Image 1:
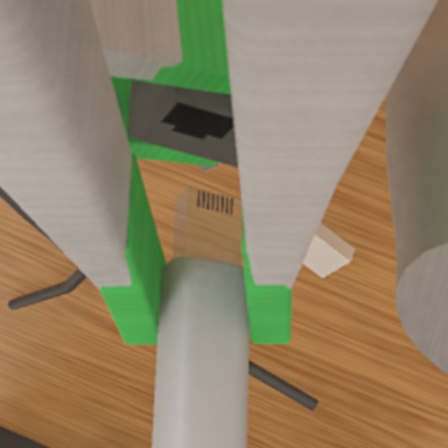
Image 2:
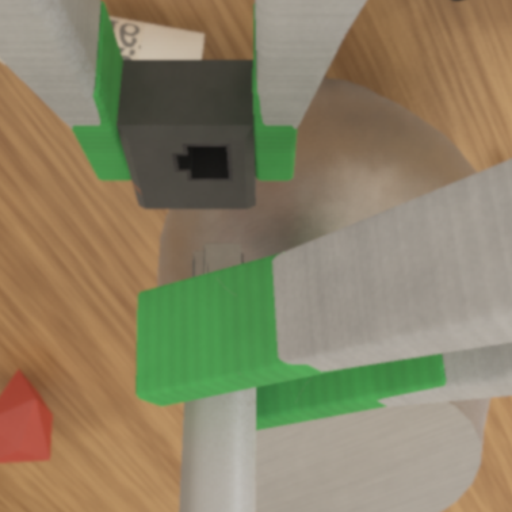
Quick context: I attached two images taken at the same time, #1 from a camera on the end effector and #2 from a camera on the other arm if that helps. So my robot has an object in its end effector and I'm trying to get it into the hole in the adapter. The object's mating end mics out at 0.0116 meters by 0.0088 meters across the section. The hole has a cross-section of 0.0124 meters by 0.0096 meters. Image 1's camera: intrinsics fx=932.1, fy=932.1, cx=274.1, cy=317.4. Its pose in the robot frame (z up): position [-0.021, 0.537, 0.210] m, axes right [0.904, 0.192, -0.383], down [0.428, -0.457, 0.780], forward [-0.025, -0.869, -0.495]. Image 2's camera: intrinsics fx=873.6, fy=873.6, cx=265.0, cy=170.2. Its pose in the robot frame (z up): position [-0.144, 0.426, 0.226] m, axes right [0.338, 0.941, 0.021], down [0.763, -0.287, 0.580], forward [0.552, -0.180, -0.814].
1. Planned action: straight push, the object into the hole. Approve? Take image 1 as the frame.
Not yet. Move the object 2.5 mm to the left and 2.7 mm away from the viewer. Then slide it straight in.

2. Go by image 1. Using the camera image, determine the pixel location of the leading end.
[208, 198]

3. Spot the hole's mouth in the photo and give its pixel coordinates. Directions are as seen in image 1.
[200, 121]

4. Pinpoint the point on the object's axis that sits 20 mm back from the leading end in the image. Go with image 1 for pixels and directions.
[205, 294]

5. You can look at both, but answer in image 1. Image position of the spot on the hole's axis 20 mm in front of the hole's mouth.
[195, 209]

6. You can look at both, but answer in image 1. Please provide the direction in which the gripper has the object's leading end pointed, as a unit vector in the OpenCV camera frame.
[0.01, -0.95, 0.31]

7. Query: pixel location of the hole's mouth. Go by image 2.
[208, 162]

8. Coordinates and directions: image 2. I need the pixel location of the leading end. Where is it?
[224, 255]

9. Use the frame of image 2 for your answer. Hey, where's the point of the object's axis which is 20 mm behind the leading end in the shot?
[221, 364]

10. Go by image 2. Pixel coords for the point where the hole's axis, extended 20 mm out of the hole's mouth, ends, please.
[205, 259]

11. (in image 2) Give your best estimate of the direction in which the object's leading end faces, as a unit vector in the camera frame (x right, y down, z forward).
[0.00, -0.88, 0.48]

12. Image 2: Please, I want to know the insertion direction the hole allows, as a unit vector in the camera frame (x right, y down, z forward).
[0.00, -0.87, 0.49]

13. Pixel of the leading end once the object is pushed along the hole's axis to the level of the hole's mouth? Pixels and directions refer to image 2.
[226, 165]

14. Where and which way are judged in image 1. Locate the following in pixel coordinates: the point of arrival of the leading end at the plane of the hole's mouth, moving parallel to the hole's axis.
[213, 115]

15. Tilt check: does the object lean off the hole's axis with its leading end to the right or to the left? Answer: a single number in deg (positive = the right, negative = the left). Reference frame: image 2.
0
